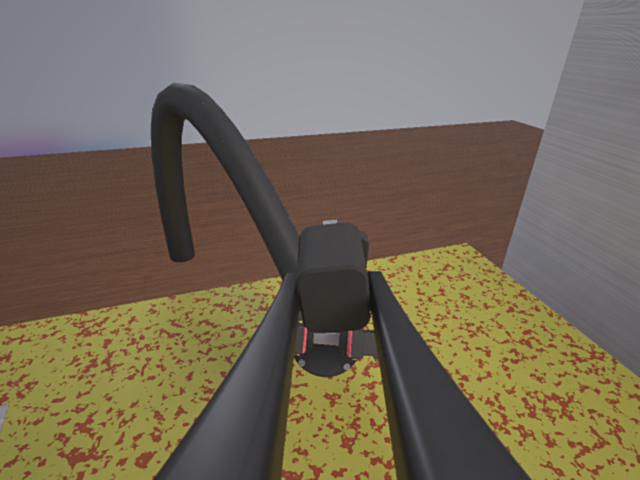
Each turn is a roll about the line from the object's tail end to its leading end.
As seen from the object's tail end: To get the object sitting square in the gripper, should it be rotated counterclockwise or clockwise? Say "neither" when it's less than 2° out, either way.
Clockwise
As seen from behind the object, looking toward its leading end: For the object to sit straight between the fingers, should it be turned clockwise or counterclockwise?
Clockwise
